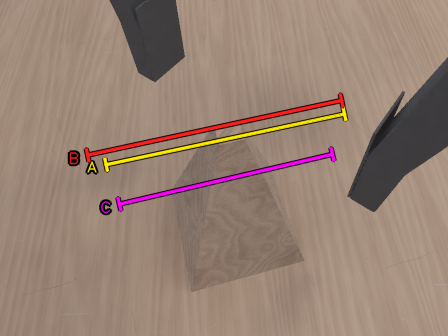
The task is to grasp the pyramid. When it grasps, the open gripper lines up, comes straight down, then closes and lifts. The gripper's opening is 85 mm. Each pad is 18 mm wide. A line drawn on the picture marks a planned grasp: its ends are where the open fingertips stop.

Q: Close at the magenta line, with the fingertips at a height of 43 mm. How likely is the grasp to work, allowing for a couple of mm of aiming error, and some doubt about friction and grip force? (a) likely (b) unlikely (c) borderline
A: a
